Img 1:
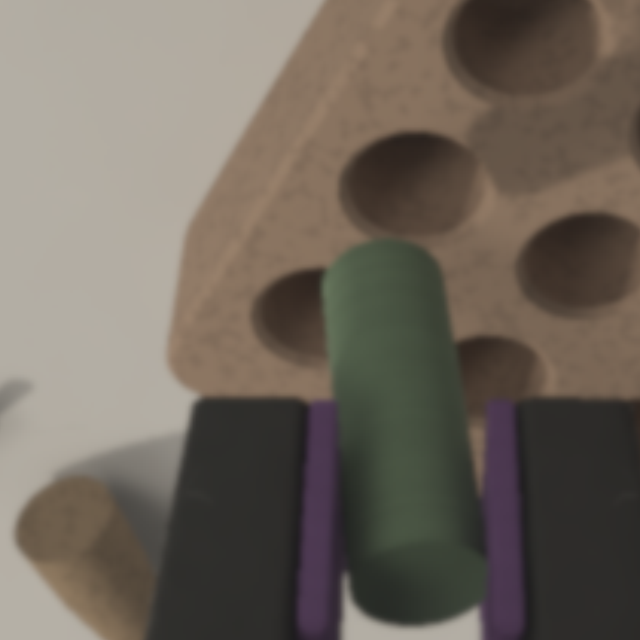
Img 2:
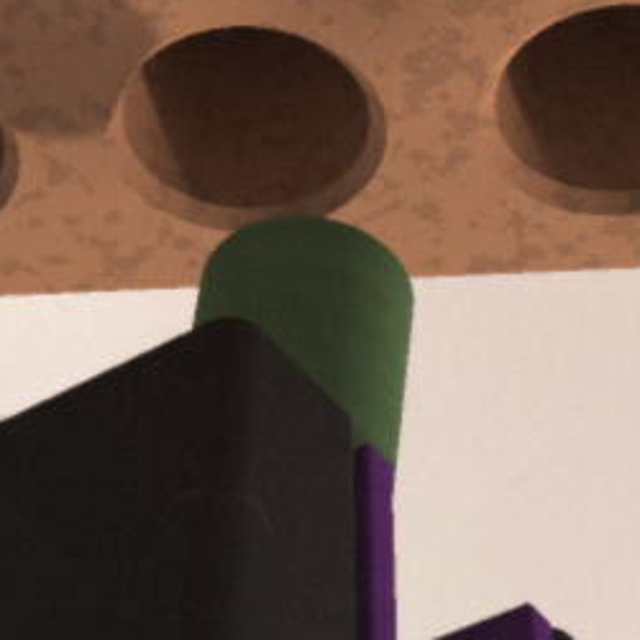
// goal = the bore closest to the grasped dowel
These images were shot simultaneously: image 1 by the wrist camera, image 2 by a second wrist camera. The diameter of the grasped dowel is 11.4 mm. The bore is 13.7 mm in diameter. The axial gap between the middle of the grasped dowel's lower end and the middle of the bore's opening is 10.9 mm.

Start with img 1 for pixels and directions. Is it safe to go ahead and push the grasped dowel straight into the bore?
No. Swing the grasped dowel's tail end 5.6° left, pivoting on its tip. Move the grasped dowel 0.31 cm right and 0.23 cm closer to the camera. Then guide it straight in.
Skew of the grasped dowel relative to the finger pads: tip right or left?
Left
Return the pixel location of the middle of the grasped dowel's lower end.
(383, 284)
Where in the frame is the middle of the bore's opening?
(417, 191)
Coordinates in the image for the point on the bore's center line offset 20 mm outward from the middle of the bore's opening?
(417, 336)
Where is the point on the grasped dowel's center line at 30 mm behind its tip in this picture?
(414, 534)
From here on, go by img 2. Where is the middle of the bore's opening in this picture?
(245, 133)
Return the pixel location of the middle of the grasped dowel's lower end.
(306, 296)
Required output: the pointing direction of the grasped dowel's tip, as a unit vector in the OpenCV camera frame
[0.13, -0.77, 0.63]
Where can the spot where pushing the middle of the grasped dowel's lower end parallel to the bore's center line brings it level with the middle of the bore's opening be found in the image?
(311, 151)
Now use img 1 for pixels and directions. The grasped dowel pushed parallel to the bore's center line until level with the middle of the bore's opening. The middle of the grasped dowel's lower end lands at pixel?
(385, 209)
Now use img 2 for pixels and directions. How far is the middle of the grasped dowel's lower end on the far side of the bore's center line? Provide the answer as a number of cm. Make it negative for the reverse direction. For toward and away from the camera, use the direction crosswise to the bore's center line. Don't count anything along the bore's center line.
0.12
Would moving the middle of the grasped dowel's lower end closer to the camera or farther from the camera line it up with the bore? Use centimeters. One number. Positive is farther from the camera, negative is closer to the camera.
-0.12
